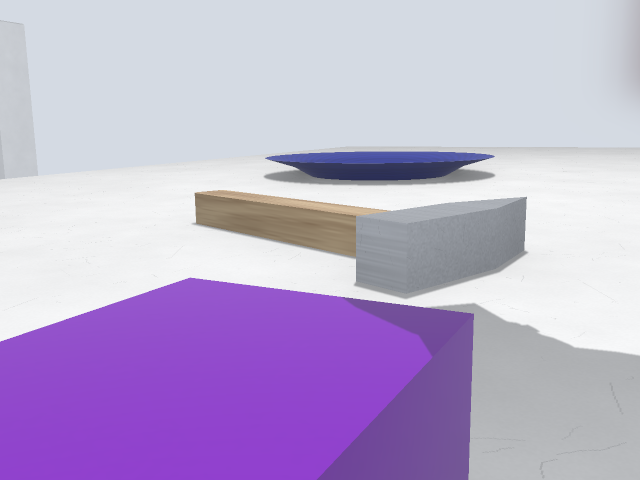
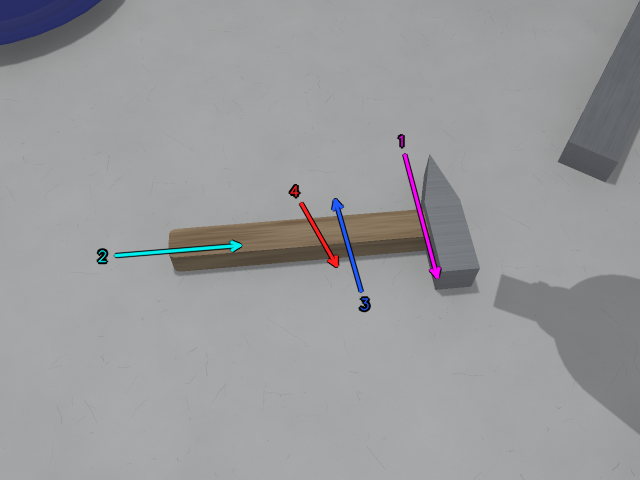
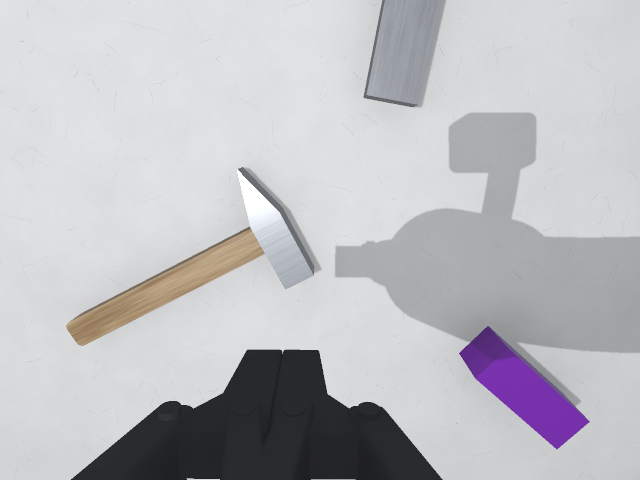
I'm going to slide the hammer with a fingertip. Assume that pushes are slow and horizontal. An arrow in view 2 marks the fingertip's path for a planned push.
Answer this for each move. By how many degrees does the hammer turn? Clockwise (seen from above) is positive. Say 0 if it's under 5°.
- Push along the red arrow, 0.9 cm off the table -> -32
